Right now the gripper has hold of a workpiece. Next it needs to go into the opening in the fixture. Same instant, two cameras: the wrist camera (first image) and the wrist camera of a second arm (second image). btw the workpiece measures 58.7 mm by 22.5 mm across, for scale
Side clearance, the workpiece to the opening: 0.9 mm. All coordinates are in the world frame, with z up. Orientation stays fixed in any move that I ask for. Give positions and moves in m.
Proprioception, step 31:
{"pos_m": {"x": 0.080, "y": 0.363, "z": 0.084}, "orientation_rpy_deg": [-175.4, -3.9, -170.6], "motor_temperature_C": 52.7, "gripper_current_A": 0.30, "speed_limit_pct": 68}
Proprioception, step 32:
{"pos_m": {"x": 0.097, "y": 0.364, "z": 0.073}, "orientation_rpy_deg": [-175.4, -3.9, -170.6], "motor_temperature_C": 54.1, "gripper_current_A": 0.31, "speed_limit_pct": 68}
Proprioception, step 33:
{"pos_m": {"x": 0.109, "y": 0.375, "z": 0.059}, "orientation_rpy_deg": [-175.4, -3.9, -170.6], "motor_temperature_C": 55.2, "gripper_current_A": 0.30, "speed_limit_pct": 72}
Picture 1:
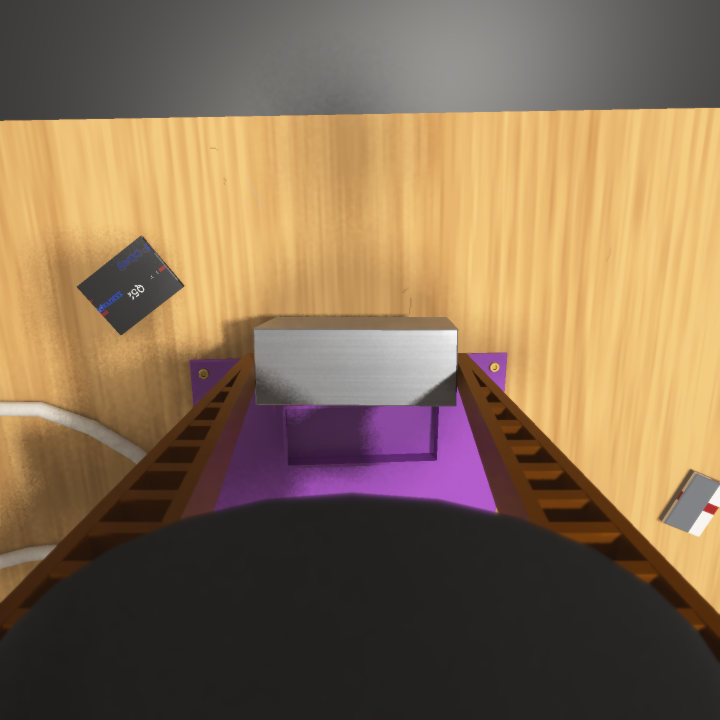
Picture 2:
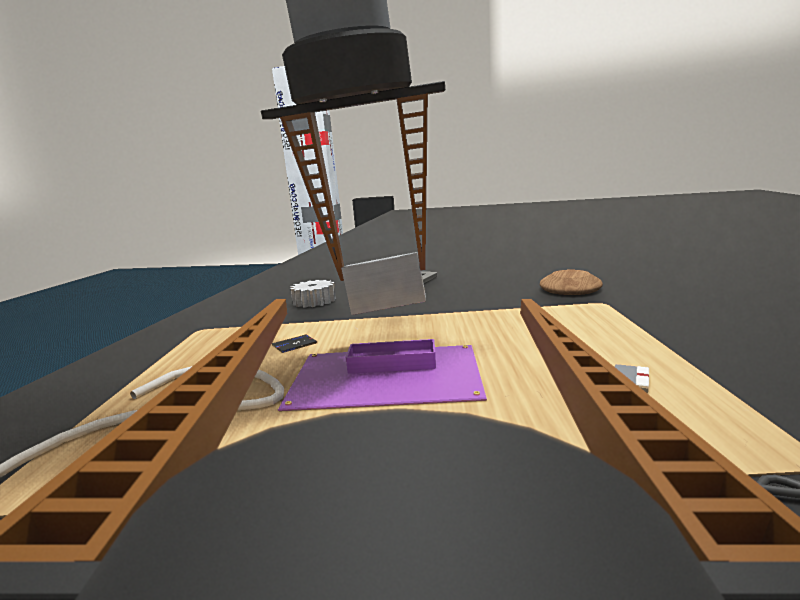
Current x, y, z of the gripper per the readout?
{"x": 0.109, "y": 0.375, "z": 0.059}

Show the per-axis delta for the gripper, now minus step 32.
{"x": 0.012, "y": 0.011, "z": -0.014}
